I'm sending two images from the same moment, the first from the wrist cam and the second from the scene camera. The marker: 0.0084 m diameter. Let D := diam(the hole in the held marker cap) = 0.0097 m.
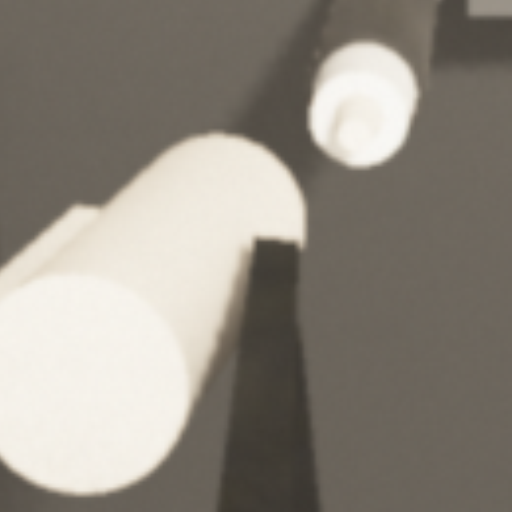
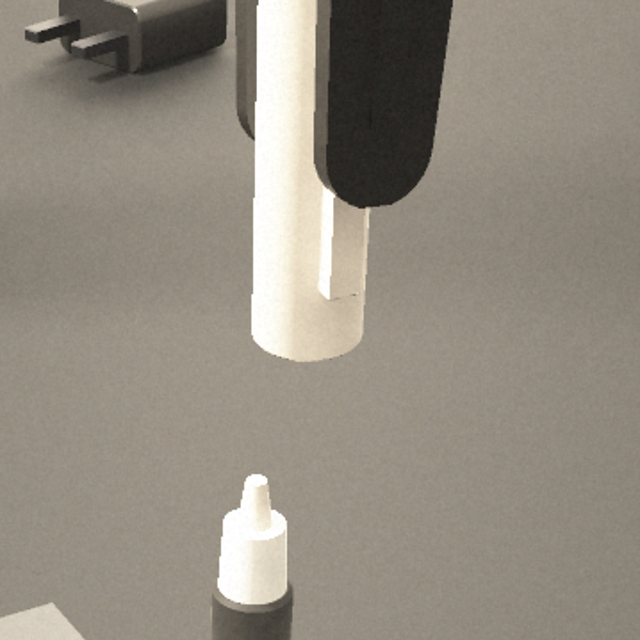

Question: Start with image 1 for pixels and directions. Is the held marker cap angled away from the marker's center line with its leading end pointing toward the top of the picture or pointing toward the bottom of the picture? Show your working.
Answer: Leading end at [219, 220]
30 mm back along its center line: [129, 323]
If it were straight, that would be at [166, 354]
The difference has a component of 28.8 px toward the top of the picture
At about 16.3 px/mm, that's 28.8 / 16.3 = 1.8 mm
Its rear end leans asin(1.8 / 30) = 3° that way, so its leading end points toward the bottom of the picture
Answer: down
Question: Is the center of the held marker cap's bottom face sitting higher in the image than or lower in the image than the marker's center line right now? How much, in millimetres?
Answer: lower, 0.8 mm
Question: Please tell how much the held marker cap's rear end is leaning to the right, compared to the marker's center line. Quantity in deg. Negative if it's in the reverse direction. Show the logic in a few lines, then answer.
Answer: Leading end at [219, 220]
30 mm back along its center line: [129, 323]
If it were straight, that would be at [166, 354]
The difference has a component of 36.5 px to the left
At about 16.96 px/mm, that's 36.5 / 16.96 = 2.2 mm
Its rear end leans asin(2.2 / 30) = 4° that way, so its leading end points to the right
Answer: -4
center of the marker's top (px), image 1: [355, 135]
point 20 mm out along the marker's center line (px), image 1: [339, 200]
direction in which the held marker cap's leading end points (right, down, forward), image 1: [0.17, -0.18, 0.97]
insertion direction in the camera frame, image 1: [0.10, -0.24, 0.97]
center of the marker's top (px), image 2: [256, 480]
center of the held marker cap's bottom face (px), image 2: [306, 333]
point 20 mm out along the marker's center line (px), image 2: [262, 329]
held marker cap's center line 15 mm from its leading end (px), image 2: [311, 212]
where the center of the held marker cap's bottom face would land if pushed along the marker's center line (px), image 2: [297, 511]
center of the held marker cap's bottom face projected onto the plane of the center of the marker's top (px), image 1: [250, 143]
